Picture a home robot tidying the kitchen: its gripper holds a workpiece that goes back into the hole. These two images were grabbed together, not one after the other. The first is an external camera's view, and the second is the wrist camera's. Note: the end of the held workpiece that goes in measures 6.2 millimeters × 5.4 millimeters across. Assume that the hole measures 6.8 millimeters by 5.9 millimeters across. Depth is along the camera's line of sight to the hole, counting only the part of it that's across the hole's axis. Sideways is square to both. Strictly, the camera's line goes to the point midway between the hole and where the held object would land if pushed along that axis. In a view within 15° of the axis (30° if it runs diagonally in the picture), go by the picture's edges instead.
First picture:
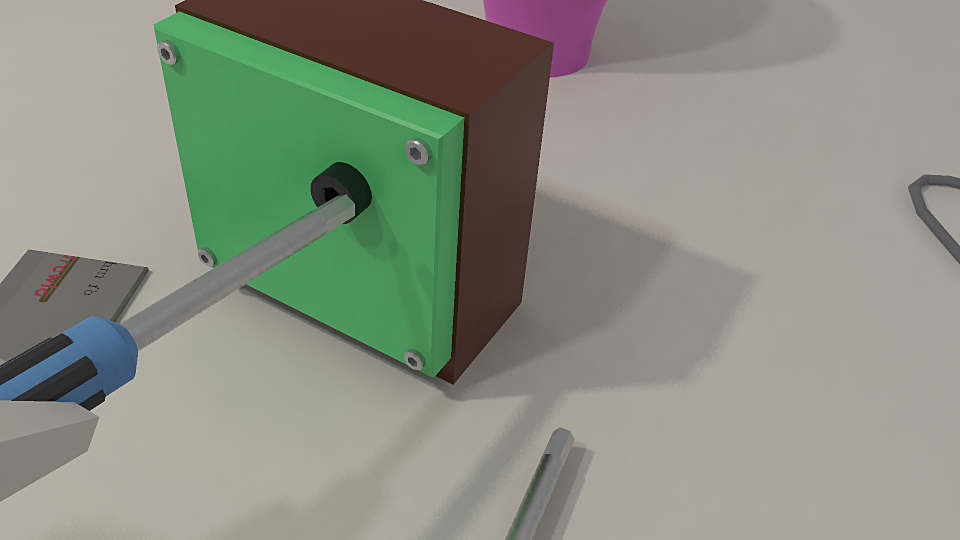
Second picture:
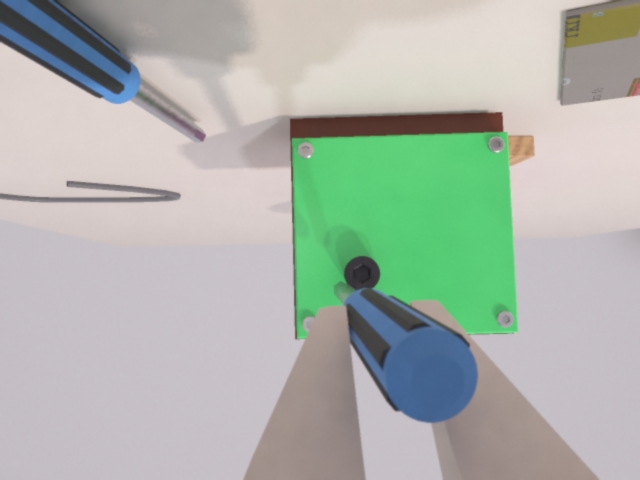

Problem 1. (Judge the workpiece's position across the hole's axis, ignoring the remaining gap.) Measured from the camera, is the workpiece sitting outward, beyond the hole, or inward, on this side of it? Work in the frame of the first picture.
Inward

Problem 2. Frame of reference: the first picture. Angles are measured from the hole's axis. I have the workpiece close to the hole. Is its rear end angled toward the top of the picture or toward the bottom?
Top

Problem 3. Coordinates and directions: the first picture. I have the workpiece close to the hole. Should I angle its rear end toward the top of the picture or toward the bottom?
Bottom
